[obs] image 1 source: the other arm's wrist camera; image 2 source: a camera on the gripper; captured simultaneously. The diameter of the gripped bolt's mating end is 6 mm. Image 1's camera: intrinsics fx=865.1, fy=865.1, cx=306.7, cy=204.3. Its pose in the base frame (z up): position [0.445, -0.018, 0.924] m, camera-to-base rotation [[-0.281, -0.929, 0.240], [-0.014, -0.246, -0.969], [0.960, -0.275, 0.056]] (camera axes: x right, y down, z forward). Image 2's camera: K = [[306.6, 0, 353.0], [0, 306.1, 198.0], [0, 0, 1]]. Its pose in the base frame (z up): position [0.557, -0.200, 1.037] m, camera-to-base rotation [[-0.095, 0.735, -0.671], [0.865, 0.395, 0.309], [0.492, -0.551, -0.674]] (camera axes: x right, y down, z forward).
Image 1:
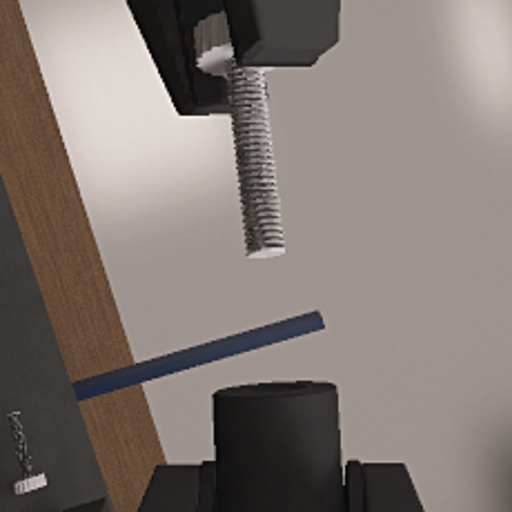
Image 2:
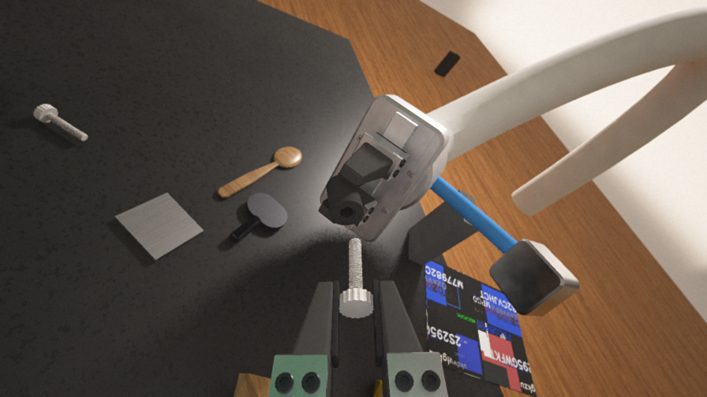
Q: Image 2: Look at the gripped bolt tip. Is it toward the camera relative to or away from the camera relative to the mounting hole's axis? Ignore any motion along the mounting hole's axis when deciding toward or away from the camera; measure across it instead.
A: away
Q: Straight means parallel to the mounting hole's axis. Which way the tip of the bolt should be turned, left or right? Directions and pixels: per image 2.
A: It should be turned to the left.
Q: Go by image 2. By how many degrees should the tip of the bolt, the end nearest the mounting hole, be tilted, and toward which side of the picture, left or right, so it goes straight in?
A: 7.8° to the left
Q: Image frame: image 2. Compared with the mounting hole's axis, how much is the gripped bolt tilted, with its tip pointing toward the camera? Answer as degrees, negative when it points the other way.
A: -1.1
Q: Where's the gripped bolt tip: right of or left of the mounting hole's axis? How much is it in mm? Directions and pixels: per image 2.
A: right, 1.4 mm
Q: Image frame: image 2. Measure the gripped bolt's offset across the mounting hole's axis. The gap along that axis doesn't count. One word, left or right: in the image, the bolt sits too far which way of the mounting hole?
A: right
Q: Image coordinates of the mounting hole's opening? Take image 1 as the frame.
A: (274, 388)
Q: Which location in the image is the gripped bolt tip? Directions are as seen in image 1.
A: (265, 254)
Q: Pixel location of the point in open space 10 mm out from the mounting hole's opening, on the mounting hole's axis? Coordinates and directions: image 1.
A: (271, 319)
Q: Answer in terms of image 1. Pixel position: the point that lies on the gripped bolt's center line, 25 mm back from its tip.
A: (247, 95)
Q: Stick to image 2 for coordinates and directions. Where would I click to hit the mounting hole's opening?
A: (346, 213)
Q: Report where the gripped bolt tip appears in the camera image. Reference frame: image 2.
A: (355, 242)
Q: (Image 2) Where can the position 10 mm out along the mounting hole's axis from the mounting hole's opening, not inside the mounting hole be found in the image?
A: (349, 227)
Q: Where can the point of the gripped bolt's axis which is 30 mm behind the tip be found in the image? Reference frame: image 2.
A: (356, 295)
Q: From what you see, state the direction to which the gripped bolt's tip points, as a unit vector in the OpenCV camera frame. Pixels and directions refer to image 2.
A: [-0.01, -0.65, 0.76]
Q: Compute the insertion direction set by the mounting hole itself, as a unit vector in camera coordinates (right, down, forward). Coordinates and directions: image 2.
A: [-0.15, -0.64, 0.75]
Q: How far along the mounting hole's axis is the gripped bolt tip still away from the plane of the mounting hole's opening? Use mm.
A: 19.6 mm
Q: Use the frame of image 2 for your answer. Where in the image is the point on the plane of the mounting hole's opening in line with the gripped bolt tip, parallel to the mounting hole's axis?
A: (349, 215)
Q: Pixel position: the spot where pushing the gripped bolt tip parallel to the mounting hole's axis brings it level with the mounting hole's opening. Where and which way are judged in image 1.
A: (273, 389)
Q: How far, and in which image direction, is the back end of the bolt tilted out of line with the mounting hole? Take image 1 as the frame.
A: 3.6° to the left
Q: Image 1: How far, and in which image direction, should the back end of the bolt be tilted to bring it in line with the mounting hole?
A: 3.6° to the right
